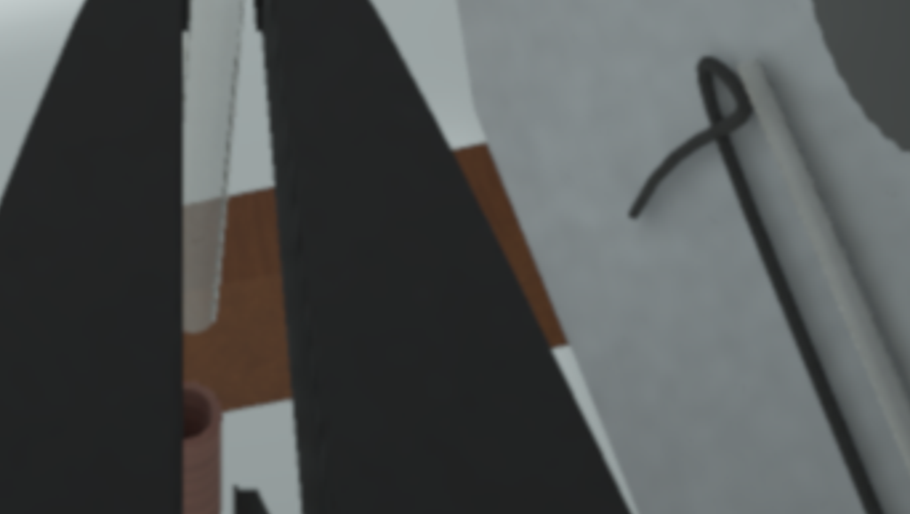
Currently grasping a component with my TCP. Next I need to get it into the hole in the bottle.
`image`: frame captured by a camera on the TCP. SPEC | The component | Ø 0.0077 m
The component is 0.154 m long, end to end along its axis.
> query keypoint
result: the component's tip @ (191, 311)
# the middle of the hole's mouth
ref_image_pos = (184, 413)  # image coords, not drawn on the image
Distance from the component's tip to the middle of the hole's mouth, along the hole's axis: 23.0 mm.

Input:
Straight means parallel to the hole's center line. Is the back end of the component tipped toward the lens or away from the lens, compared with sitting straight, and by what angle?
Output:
Toward the lens, 3°
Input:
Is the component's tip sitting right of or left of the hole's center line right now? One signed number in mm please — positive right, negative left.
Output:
1
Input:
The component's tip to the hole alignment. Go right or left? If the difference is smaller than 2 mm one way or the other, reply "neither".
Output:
neither
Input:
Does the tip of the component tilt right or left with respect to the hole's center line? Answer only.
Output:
Left
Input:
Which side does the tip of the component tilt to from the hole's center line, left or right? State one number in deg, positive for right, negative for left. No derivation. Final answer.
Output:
-3
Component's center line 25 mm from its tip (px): (200, 199)
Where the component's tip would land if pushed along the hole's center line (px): (192, 407)
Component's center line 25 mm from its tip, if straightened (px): (191, 192)
